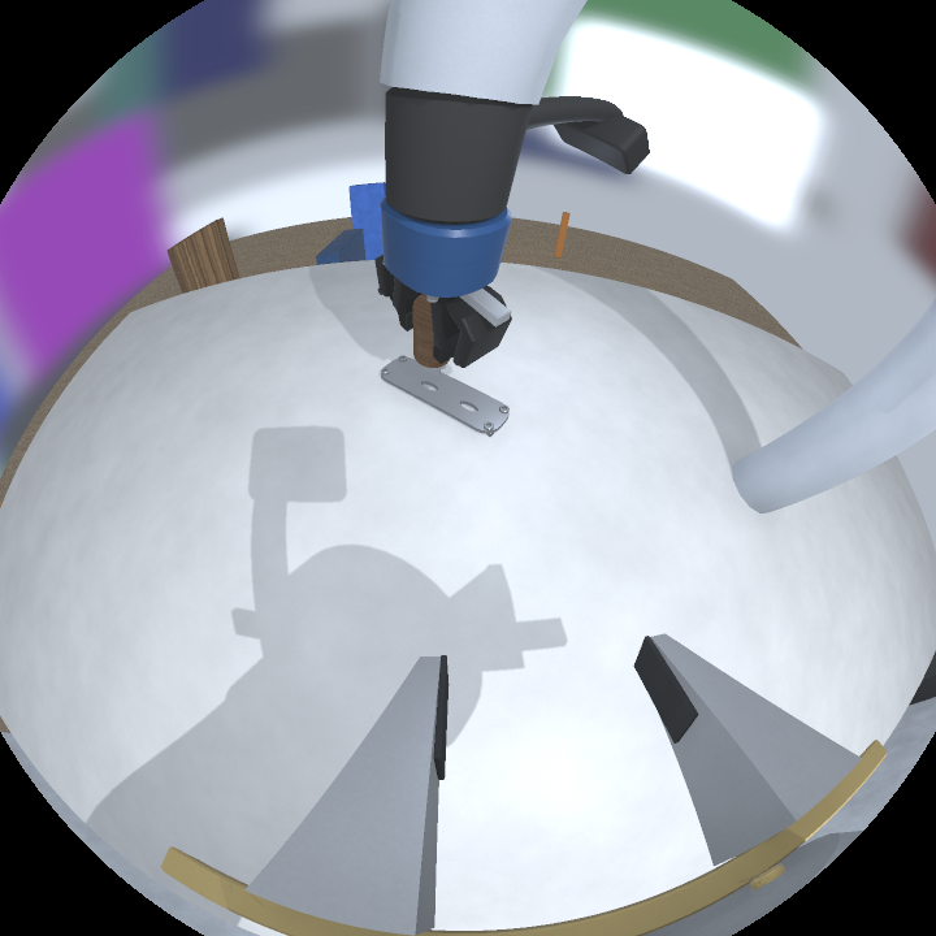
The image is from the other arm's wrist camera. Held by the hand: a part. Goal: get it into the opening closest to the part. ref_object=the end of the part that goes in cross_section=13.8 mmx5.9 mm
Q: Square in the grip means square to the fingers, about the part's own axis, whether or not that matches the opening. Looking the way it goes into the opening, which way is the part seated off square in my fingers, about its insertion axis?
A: Counterclockwise

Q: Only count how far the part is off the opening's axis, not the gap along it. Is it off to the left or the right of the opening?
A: right

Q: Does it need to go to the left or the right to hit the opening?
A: left

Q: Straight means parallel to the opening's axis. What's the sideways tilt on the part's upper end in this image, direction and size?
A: Right, 2.4°

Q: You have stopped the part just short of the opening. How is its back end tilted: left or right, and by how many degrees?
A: Right, 2.4°

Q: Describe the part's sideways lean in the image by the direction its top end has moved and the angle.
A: Right, 2.4°

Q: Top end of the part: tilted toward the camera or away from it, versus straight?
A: Toward

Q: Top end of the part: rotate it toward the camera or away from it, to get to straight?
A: Away
